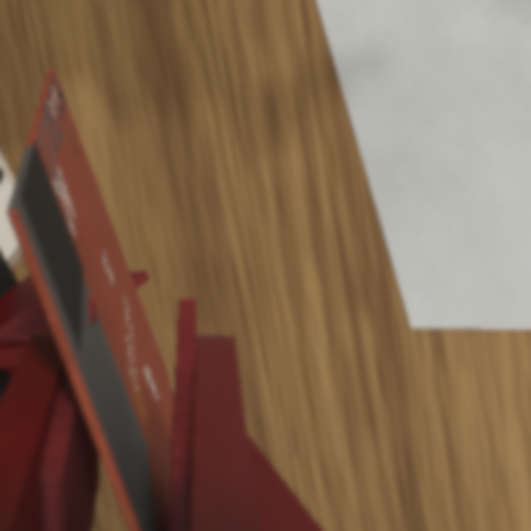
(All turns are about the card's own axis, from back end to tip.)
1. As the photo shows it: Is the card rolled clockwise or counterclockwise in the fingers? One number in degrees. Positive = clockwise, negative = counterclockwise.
-20
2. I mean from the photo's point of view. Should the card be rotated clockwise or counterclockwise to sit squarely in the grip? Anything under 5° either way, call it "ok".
Clockwise
